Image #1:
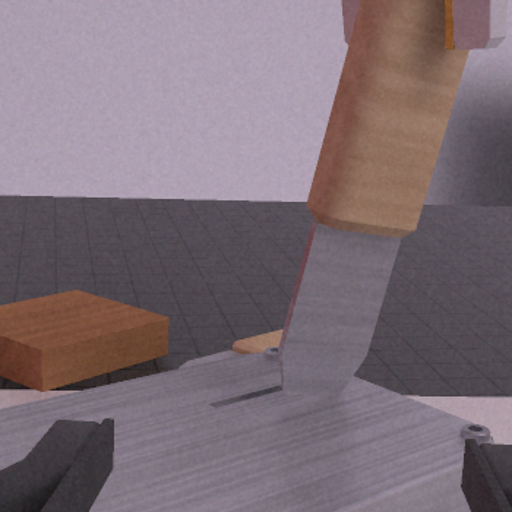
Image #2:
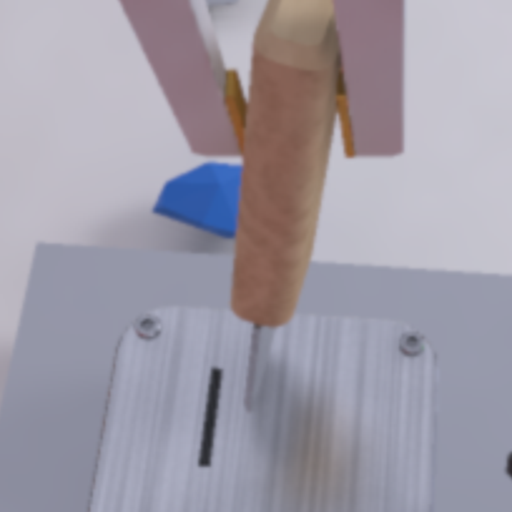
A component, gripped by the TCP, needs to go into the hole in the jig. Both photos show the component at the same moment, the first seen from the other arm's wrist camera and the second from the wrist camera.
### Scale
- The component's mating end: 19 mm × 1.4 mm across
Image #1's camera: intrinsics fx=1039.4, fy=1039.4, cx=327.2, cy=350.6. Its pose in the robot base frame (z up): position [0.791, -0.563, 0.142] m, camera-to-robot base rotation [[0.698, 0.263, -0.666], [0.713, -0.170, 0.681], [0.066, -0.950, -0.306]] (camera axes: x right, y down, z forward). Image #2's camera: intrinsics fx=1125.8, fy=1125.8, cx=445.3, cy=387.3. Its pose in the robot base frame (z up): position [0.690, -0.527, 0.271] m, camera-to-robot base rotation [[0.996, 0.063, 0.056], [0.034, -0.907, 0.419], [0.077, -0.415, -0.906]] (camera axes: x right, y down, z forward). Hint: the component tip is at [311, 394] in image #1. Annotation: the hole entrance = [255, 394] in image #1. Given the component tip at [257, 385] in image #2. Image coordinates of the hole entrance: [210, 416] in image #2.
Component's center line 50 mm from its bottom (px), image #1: [389, 119]
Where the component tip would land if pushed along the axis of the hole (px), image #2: [258, 388]
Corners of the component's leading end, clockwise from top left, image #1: [282, 393], [337, 393], [340, 395], [284, 394]
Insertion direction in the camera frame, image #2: [-0.08, 0.42, 0.91]
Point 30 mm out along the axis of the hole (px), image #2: [189, 343]
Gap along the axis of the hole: 1.3 mm
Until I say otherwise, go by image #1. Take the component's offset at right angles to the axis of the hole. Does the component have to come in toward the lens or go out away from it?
out
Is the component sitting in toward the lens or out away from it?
in
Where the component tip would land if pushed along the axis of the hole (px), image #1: [311, 400]
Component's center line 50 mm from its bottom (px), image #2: [281, 206]
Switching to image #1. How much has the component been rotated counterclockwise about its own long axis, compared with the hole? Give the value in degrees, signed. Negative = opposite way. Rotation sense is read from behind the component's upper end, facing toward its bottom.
-9
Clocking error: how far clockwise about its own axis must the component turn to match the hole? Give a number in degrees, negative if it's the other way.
-9
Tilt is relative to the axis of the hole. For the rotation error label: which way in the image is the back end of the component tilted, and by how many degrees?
Right, 11°
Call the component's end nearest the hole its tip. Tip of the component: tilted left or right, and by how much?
Left by 11°
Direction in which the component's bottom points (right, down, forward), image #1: [-0.26, 0.92, 0.28]
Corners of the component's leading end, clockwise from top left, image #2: [264, 358], [267, 359], [250, 413], [247, 412]
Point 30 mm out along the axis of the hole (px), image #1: [262, 230]
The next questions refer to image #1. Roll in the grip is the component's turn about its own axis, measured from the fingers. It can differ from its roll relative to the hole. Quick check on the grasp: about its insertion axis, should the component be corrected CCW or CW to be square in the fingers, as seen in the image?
CCW
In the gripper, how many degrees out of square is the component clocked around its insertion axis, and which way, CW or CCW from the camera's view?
9° CW
